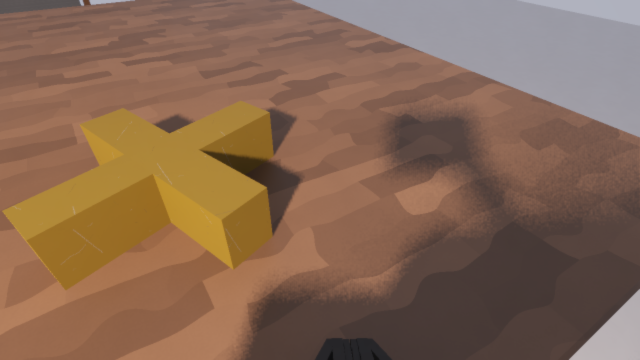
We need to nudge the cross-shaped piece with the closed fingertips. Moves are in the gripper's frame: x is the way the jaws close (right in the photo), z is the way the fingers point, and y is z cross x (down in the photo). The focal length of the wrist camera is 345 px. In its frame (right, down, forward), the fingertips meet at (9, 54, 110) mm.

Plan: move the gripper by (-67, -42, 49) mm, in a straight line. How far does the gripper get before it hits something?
About 52 mm
